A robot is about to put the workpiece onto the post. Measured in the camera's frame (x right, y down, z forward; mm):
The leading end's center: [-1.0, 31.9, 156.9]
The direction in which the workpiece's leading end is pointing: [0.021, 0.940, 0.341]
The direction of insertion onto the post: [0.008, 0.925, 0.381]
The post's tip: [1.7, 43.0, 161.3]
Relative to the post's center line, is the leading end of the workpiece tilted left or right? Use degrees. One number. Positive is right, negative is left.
+1
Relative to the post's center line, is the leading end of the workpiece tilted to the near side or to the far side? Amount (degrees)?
2° to the near side
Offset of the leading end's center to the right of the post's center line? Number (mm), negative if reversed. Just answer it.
-2.6
